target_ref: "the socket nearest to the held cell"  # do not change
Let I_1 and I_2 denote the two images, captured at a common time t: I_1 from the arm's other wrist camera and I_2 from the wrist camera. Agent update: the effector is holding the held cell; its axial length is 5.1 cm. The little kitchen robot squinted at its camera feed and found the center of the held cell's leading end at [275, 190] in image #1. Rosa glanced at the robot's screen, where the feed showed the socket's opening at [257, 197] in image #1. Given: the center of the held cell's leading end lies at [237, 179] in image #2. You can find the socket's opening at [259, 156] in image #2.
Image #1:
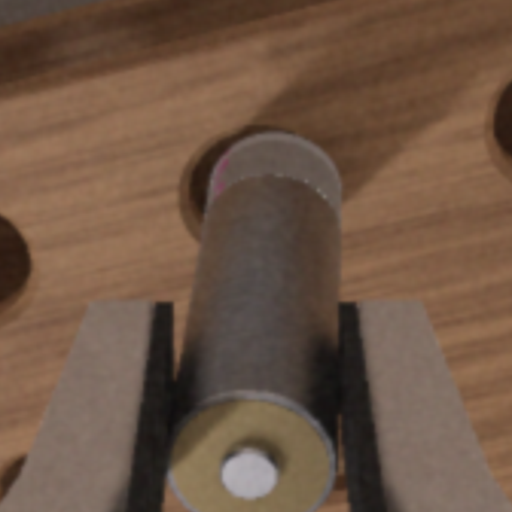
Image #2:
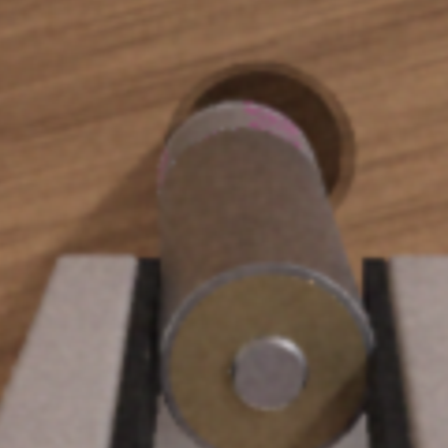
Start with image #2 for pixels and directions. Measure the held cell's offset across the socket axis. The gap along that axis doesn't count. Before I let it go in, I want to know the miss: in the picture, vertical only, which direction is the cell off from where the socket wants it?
Down
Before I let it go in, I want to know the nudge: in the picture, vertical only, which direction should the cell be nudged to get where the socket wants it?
Up
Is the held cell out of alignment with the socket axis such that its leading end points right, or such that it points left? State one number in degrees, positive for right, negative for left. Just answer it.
-3
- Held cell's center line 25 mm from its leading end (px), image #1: [264, 308]
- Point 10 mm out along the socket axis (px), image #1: [257, 239]
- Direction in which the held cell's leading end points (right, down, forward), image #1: [0.05, -0.48, 0.88]
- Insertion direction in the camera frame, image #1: [0.00, -0.47, 0.88]
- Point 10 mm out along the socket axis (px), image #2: [259, 185]
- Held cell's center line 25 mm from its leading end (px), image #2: [250, 259]
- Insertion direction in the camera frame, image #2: [0.00, -0.26, 0.96]
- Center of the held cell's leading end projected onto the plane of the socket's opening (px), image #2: [237, 174]
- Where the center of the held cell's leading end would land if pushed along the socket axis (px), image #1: [275, 183]
